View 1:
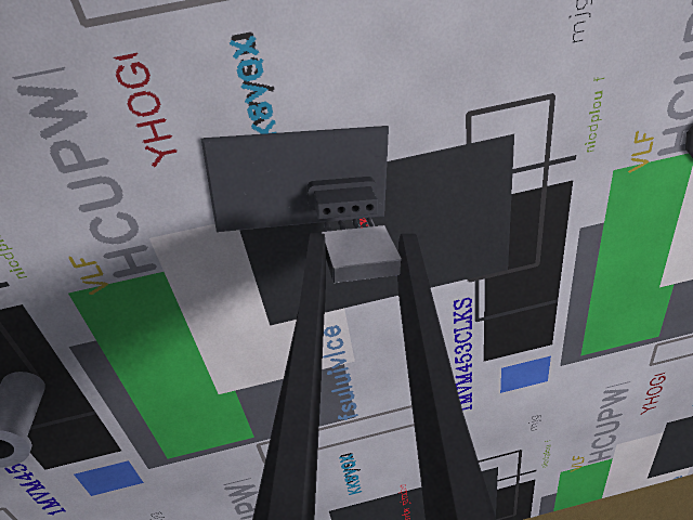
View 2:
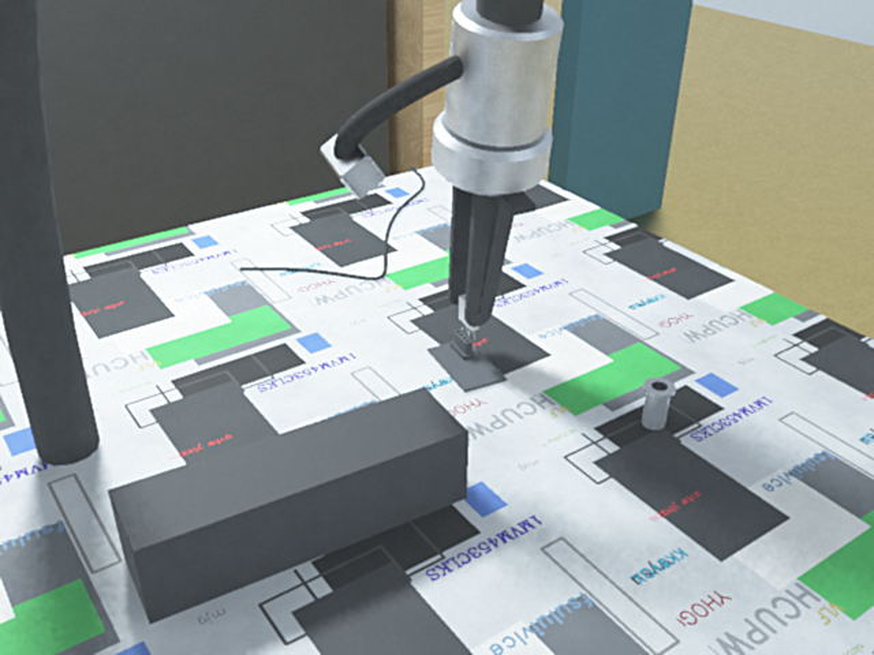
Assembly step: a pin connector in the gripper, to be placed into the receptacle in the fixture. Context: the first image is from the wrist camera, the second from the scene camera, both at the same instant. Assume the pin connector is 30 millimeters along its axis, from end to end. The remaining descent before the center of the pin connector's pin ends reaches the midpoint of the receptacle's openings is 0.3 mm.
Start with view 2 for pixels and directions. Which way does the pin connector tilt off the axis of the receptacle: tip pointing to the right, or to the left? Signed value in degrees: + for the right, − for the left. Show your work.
Tip at [468, 334]
10 mm back along its center line: [468, 323]
If it were straight, that would be at [468, 323]
The difference has a component of 0.1 px to the left
At about 1.29 px/mm, that's 0.1 / 1.29 = 0.1 mm
Its tail end leans asin(0.1 / 10) = 1° that way, so its tip points to the right
=> 1

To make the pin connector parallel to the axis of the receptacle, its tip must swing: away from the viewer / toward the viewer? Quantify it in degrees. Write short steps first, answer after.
Tip at [468, 334]
10 mm back along its center line: [468, 323]
If it were straight, that would be at [468, 323]
The difference has a component of 0.1 px away from the viewer
At about 0.66 px/mm, that's 0.1 / 0.66 = 0.2 mm
Its tail end leans asin(0.2 / 10) = 1° that way, so its tip points toward the viewer
=> Away, 1°

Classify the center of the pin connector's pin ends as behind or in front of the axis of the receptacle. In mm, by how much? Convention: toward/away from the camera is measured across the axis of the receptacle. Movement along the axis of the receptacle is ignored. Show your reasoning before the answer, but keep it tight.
View 2: tip at [468, 334], receptacle at [462, 336]
View 1: tip at [347, 221], receptacle at [348, 209]
Let g be the gap along the axis, d the offset away from view 2's camera, and s the offset to the right in view 2
s ≈ 4.2 mm
In view 2 it looks 1.3 mm out along the axis: 0.85 g + 0.53 d = 1.3
In view 1 it looks -1.7 mm across the axis (right is positive): 0.68 d - 0.74 s = -1.7
Solving: g = 0.2 mm, d = 2.1 mm
=> Behind, 2.1 mm

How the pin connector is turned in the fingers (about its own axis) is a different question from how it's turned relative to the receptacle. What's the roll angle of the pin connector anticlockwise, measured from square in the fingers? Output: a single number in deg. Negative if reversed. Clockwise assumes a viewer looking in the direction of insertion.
0
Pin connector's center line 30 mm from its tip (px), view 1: [367, 270]
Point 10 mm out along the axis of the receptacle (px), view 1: [353, 224]
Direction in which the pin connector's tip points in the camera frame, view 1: [-0.20, -0.56, 0.80]
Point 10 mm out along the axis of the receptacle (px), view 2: [463, 325]
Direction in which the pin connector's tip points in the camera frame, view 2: [-0.01, 0.86, 0.52]
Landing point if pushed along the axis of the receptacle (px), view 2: [468, 335]
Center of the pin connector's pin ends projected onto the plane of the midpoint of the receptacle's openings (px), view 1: [347, 221]
